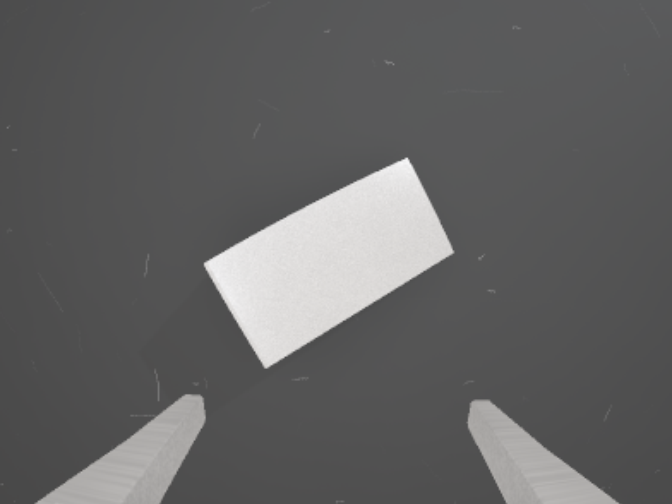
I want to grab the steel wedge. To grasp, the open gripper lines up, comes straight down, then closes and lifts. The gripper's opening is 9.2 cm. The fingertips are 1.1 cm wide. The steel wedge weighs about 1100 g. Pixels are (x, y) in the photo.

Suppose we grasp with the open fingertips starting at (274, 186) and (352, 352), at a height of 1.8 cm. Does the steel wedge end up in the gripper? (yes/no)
yes
